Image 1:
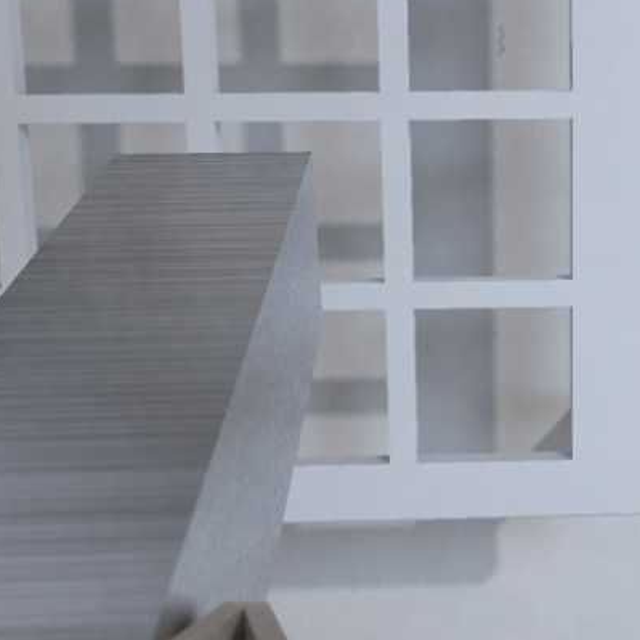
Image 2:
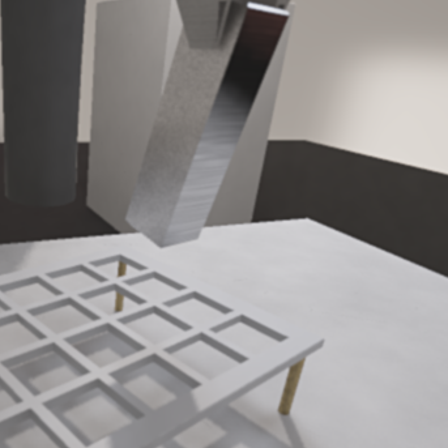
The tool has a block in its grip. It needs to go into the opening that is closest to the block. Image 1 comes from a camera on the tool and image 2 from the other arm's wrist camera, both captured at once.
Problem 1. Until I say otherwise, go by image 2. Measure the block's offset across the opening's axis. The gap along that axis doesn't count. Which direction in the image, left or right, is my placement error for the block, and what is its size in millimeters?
Left, 2 mm

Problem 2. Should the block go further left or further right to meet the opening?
right

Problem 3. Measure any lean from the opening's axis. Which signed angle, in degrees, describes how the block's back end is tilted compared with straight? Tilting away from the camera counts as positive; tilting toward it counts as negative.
-9°

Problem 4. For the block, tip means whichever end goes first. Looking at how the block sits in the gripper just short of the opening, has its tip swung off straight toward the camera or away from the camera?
Its tip has swung 9° away from the camera.

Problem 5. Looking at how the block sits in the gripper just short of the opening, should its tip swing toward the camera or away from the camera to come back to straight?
Its tip should swing 9° toward the camera.

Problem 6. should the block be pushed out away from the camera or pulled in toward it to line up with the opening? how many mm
pushed out away from the camera, 2 mm

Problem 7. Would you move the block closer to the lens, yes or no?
No

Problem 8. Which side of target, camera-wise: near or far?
Near.

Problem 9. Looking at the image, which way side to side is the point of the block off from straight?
Left

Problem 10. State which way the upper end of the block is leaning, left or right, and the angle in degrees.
Right, 11 degrees
